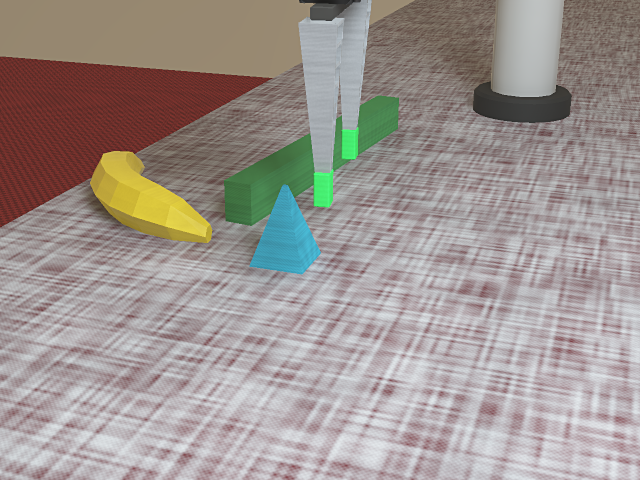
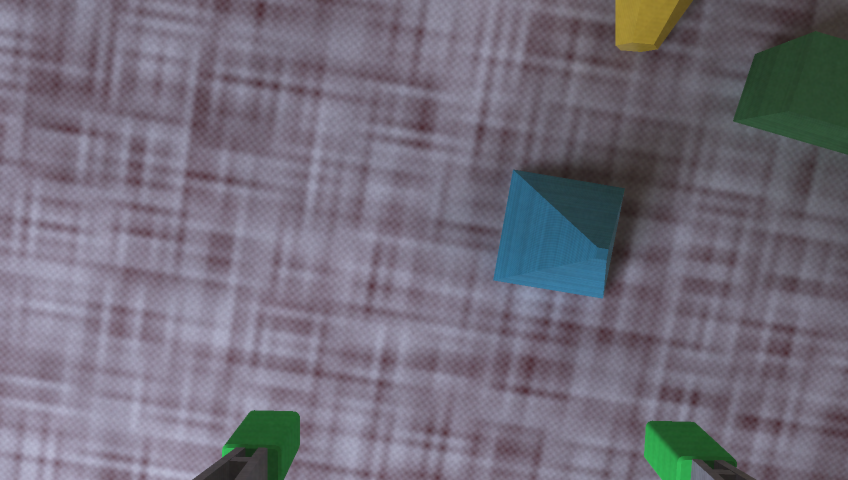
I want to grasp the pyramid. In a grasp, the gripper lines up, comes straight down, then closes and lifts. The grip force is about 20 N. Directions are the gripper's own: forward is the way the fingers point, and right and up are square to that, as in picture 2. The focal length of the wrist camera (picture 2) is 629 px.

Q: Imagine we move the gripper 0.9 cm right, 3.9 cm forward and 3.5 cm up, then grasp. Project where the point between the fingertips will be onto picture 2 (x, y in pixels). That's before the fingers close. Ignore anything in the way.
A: (502, 240)

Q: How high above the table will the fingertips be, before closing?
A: 2.3 cm

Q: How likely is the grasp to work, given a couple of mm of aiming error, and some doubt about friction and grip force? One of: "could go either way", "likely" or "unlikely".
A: likely

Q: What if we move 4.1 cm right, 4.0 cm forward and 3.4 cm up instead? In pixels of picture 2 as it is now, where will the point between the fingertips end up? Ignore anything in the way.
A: (624, 247)

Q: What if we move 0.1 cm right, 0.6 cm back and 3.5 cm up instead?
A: (487, 261)

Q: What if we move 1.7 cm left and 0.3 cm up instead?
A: (386, 418)

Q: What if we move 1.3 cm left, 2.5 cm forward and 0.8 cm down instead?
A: (409, 423)

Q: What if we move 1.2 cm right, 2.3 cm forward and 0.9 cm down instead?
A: (513, 434)
